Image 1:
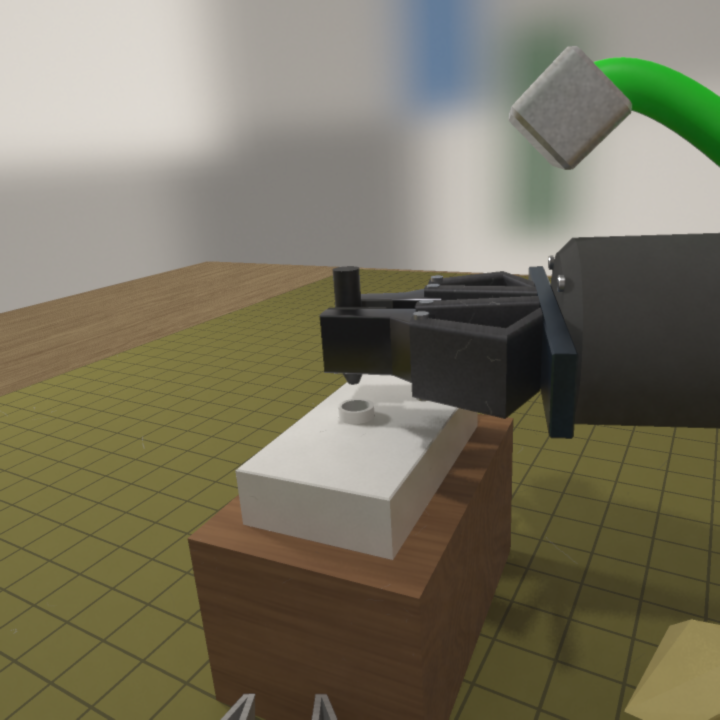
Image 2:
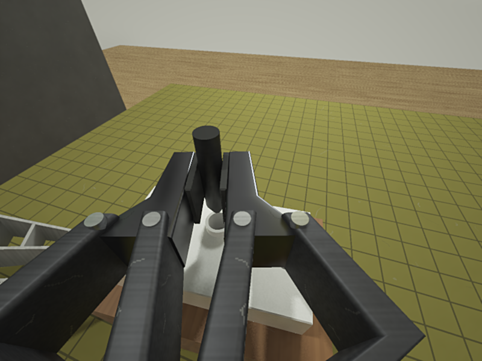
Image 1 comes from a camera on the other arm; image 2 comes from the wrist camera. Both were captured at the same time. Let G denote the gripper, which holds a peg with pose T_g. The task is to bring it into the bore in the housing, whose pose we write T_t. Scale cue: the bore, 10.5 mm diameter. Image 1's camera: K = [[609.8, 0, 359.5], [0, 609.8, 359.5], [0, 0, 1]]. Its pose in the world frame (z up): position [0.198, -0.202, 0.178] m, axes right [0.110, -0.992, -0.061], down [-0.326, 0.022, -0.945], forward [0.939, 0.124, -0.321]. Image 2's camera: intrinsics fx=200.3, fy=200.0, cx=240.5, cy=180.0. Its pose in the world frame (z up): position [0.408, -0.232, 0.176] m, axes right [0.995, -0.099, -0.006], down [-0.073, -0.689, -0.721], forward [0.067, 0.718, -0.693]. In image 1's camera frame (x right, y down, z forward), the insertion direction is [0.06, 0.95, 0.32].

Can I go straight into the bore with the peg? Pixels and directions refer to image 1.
Yes. It's lined up and straight, so slide it straight in.
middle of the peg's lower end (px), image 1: (353, 382)
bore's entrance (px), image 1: (355, 405)
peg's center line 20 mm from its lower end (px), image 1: (350, 329)
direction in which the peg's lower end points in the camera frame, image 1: [0.06, 0.95, 0.32]
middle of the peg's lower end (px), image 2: (217, 209)
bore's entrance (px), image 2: (218, 220)
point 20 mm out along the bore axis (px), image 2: (214, 194)
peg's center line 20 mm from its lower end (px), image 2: (212, 179)
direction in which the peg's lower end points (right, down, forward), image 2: [0.01, 0.72, 0.69]
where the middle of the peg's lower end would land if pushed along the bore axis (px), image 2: (218, 220)
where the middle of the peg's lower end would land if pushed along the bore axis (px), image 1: (355, 405)
